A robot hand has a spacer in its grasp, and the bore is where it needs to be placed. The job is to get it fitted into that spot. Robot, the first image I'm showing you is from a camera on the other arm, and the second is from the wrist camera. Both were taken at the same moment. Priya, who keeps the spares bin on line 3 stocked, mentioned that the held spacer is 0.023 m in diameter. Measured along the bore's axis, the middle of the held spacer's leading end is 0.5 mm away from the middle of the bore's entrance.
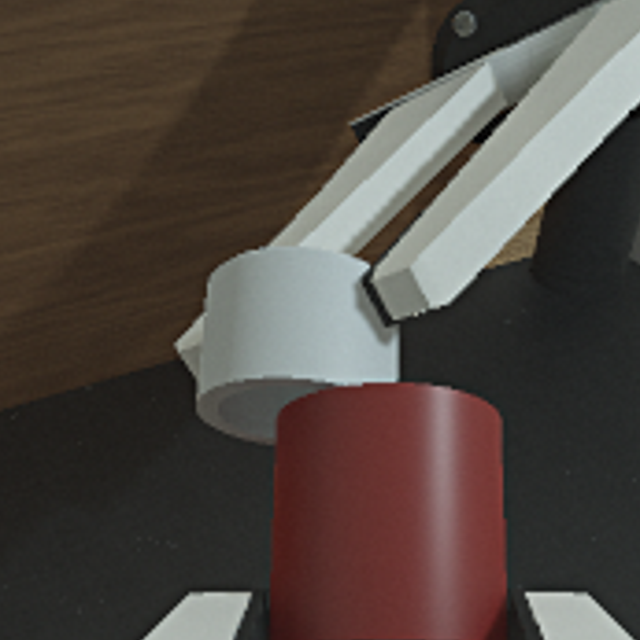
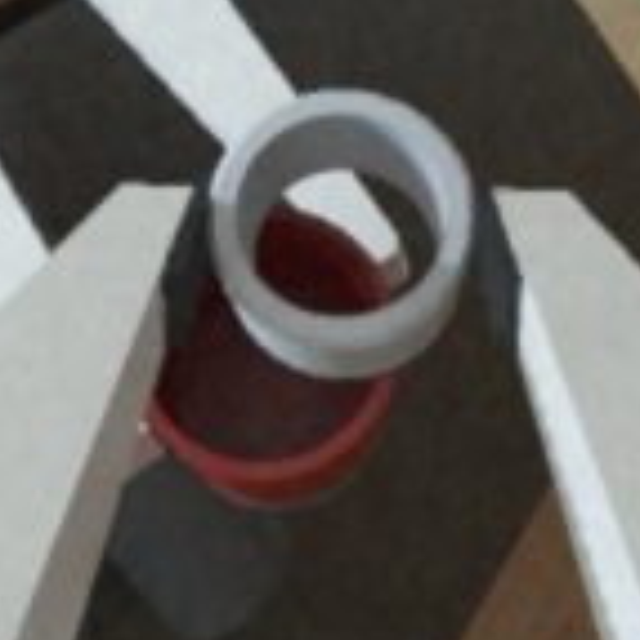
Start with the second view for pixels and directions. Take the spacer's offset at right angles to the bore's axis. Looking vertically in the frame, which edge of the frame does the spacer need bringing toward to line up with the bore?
The bottom edge

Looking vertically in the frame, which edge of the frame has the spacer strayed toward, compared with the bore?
The top edge

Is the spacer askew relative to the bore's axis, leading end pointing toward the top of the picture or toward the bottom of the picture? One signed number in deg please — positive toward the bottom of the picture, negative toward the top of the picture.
-1

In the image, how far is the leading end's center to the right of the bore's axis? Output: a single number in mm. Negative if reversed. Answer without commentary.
7.9
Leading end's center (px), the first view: (296, 416)
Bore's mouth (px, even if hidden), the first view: (388, 424)
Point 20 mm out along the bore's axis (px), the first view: (388, 272)
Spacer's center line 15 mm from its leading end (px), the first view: (303, 299)
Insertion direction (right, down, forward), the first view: [0.00, 0.96, -0.27]
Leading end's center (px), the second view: (344, 258)
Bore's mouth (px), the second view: (262, 334)
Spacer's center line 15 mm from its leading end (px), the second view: (341, 214)
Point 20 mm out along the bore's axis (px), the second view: (247, 281)
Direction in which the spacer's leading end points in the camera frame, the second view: [0.04, 0.41, 0.91]
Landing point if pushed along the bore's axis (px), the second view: (344, 259)
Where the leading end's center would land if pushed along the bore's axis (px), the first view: (296, 420)
